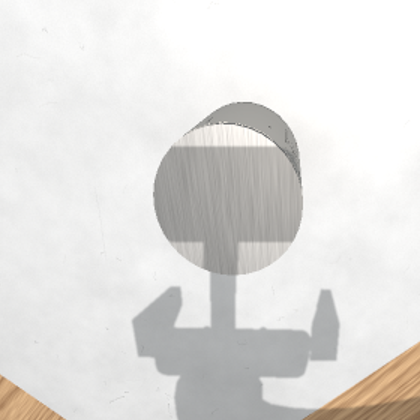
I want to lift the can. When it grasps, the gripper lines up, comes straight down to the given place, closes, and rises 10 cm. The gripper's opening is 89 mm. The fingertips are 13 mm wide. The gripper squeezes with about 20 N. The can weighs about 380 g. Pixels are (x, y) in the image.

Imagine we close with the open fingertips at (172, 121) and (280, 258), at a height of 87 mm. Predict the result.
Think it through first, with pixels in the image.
Way in: clear.
The fingers overlap it by 23 mm from their tips.
Width at the pads: 73 mm
Once gripped, the pads press on it head-on.
Weight: about 380 g
Center of mass: (238, 180), 2 mm horizontally from the middle of where it's gripped
The pads can hold that.
Answer: It's held firmly, and lifts cleanly.
